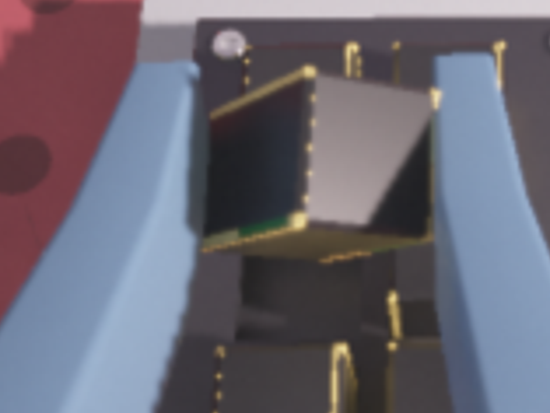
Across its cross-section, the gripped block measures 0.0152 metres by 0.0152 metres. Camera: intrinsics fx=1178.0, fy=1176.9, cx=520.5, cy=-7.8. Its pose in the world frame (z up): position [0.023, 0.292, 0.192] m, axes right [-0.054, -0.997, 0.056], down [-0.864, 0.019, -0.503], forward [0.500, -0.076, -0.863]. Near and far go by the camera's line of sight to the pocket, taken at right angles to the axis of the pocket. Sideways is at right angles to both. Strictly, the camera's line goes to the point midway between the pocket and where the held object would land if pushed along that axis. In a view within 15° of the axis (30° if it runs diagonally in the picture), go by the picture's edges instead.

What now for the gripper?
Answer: Swing the gripped block's top 25° left and 24° to the far side, pivoting on its tip. Move the gripped block 1.0 mm to the near side. Then push it straight in.

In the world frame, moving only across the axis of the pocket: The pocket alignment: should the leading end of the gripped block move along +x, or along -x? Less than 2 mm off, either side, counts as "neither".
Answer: neither

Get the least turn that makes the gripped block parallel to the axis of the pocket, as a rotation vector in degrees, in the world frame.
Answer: [-32, 12, 0]

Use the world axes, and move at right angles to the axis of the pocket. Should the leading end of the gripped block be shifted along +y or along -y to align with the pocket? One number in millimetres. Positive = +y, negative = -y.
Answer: -0.6

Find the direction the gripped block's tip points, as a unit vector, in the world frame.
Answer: [0.19, 0.53, -0.83]

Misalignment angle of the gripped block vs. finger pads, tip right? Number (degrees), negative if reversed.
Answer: -32

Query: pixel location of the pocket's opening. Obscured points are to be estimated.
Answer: [300, 278]

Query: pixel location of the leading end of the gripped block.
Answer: [265, 188]

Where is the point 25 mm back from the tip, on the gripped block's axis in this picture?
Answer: [372, 154]

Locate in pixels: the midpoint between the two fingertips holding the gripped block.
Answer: [320, 120]

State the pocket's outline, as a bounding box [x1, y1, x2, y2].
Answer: [233, 219, 363, 341]

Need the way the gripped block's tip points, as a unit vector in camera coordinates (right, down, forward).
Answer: [-0.58, 0.26, 0.77]

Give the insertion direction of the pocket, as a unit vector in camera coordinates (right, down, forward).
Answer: [-0.06, 0.50, 0.86]

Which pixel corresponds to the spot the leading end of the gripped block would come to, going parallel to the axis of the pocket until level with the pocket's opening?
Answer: [296, 272]
